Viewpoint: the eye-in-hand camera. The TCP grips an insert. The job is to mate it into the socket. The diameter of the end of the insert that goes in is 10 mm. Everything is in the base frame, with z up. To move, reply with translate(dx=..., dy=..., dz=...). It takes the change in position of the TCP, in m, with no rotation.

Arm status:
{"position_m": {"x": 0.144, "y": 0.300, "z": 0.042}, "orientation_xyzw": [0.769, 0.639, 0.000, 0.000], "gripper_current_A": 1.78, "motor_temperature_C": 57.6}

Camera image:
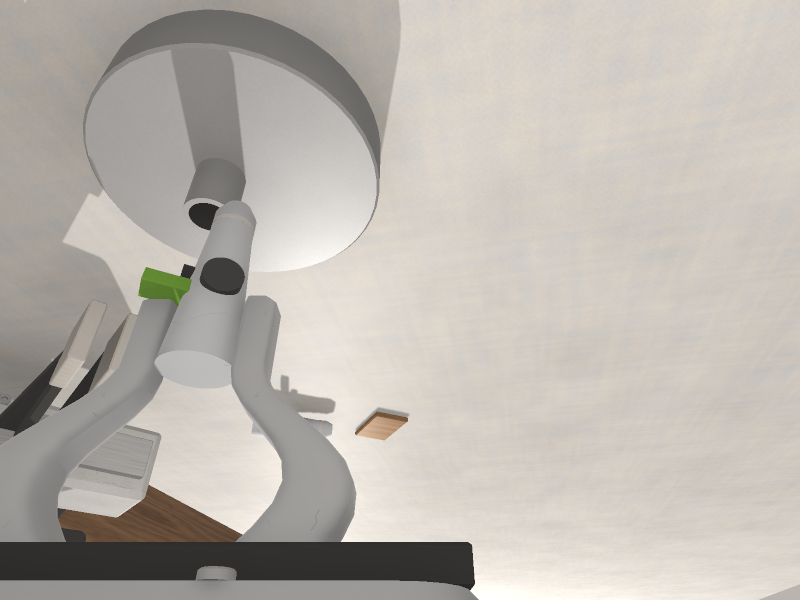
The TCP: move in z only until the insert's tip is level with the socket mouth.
translate(dx=0.000, dy=0.000, dz=-0.002)
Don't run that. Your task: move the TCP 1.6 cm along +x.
translate(dx=0.016, dy=0.000, dz=0.000)
